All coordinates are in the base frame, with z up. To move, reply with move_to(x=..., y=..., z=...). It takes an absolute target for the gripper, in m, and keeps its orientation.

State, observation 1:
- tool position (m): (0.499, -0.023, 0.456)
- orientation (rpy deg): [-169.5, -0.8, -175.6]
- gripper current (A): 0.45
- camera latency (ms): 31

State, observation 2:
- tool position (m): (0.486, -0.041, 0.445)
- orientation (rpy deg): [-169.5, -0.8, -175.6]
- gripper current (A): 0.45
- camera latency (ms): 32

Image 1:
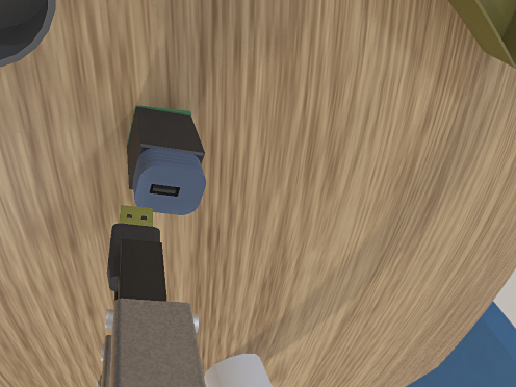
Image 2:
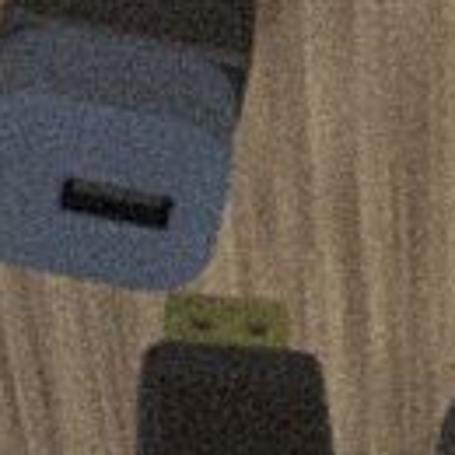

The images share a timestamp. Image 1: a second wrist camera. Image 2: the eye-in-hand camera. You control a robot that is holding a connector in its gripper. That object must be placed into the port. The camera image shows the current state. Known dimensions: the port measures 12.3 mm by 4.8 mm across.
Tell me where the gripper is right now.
(0.486, -0.041, 0.445)
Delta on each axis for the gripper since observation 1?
(-0.013, -0.018, -0.011)
